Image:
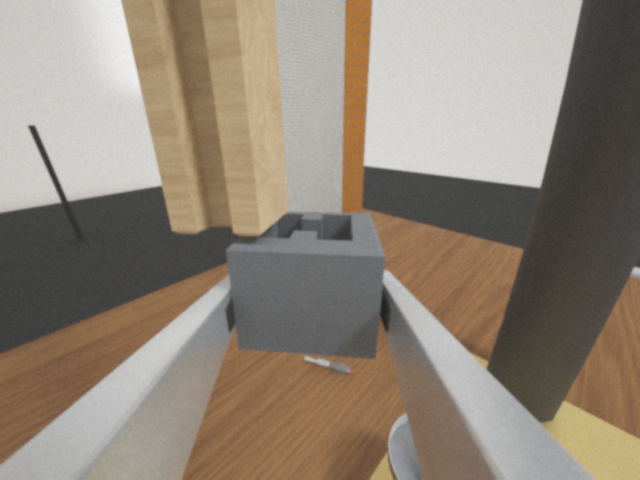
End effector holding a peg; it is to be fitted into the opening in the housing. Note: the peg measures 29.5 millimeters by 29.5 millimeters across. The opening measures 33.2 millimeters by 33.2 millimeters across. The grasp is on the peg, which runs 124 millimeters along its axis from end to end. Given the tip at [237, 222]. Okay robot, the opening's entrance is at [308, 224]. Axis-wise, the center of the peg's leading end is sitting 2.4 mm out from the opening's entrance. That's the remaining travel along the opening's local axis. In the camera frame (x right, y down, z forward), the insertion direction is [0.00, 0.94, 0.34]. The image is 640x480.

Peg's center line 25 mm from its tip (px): [227, 149]
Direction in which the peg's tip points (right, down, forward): [0.03, 0.94, 0.33]
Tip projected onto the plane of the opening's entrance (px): [238, 229]
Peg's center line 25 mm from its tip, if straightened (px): [230, 149]
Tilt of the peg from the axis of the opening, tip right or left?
Right
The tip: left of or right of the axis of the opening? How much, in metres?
0.026 m left
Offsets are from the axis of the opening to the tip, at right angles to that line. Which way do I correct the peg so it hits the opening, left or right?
right
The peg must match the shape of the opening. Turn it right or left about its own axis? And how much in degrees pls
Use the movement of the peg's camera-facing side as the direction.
4.6° right
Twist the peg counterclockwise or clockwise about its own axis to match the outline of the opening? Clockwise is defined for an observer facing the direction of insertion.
Counterclockwise
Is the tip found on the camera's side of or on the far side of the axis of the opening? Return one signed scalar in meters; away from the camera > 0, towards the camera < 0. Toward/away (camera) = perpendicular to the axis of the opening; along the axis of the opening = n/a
-0.002
